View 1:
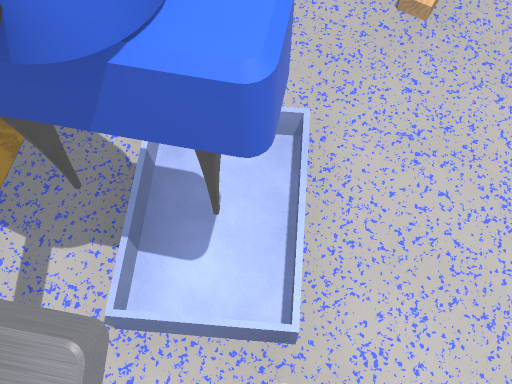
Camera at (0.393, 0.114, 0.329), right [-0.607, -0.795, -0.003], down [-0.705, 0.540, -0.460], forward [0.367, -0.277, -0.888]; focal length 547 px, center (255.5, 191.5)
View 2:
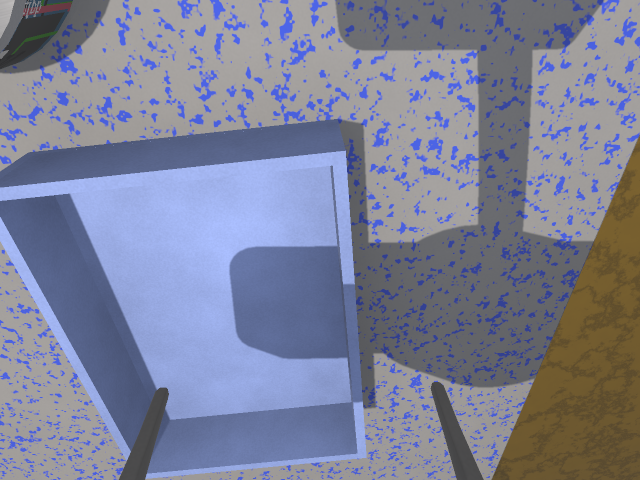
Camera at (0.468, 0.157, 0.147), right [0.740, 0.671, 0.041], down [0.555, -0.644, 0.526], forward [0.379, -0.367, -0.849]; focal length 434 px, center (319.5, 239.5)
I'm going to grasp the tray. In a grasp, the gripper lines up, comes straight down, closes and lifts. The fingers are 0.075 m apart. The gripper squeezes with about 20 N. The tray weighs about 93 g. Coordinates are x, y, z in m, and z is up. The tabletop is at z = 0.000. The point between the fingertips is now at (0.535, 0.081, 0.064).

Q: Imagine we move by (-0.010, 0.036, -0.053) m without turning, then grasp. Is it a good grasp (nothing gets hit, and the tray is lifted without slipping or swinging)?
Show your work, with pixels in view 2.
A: Open fingertips: (239, 200) and (452, 199)
Their height above the table: 0.011 m
Way in: clear.
The fingers overlap it by 0.020 m from their tips.
Width at the pads: 0.003 m
Once gripped, the pads press on it about 5° from head-on.
Weight: about 93 g
Center of mass: (224, 317), 0.071 m horizontally from the middle of where it's gripped
The pads can hold that.
Answer: Yes.

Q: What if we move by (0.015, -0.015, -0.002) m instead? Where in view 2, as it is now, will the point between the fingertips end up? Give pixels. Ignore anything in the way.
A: (306, 428)

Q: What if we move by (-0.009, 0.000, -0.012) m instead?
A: (278, 342)
